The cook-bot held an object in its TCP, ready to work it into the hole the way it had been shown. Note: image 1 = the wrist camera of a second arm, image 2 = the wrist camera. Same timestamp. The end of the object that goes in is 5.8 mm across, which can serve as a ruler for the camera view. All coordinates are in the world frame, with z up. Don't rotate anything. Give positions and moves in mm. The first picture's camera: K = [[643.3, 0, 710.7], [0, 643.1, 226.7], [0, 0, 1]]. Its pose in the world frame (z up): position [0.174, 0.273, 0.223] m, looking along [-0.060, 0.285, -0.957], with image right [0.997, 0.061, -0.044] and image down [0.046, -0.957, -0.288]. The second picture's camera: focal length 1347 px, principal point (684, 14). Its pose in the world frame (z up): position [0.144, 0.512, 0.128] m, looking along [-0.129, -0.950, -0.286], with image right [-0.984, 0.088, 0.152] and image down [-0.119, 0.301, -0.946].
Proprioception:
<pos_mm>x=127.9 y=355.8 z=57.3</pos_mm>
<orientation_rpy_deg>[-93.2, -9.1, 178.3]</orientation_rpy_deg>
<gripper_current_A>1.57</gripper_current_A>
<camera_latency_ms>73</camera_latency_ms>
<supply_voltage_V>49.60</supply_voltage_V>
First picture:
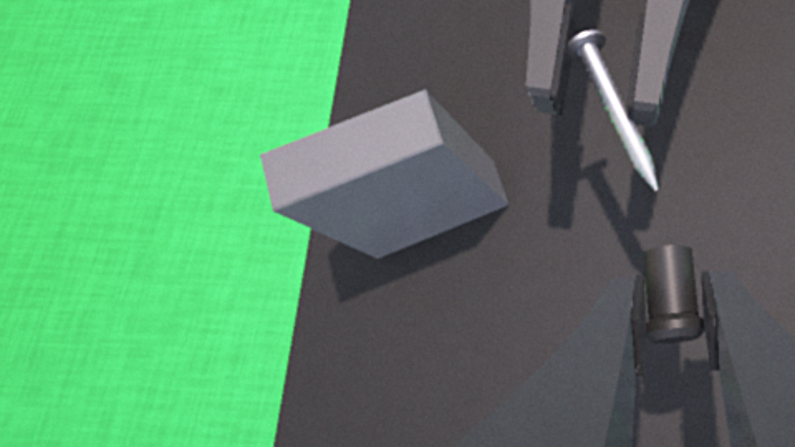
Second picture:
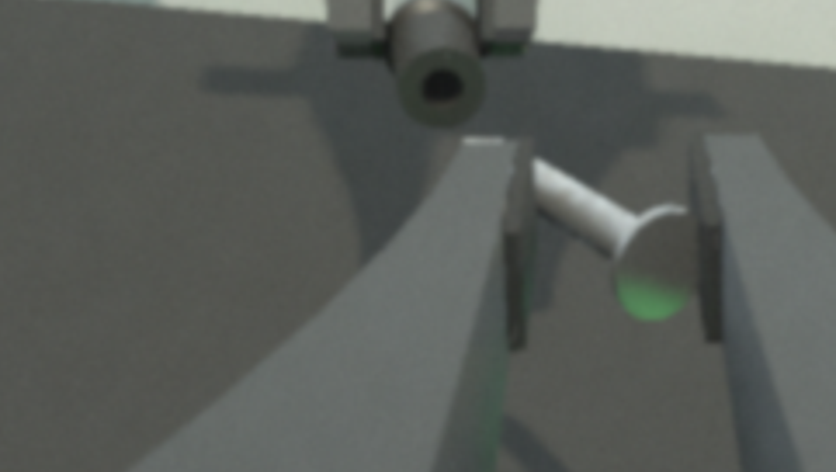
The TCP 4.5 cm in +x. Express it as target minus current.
x=45.0 y=0.0 z=0.0
